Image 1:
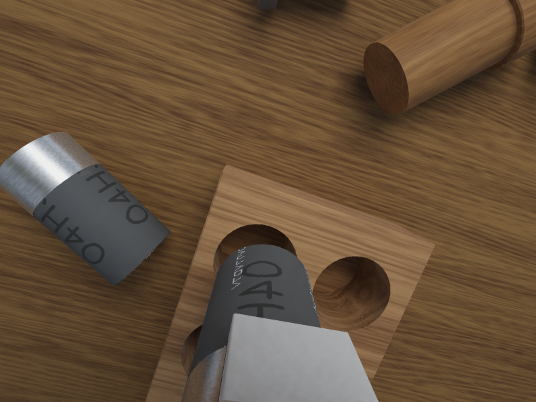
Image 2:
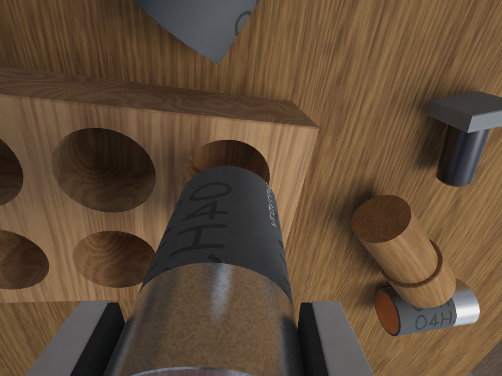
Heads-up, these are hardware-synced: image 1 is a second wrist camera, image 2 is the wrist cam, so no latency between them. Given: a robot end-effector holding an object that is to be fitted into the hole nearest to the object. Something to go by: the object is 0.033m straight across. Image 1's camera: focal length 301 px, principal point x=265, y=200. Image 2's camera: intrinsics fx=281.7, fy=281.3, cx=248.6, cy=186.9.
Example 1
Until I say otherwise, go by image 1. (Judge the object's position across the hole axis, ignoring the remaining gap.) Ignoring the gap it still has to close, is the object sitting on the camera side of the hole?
No
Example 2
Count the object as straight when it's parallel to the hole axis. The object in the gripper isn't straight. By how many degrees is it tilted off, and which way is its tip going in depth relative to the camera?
6.8°, tip toward the camera
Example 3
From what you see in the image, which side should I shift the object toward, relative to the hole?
The left
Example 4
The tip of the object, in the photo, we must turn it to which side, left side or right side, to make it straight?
left
